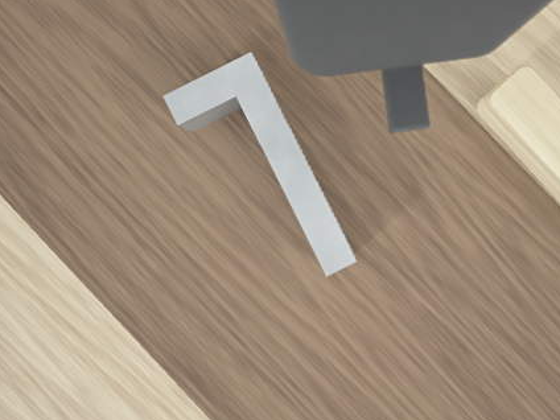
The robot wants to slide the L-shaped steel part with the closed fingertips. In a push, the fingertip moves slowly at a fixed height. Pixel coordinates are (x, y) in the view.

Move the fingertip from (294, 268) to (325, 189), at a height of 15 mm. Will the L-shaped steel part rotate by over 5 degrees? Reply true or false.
true
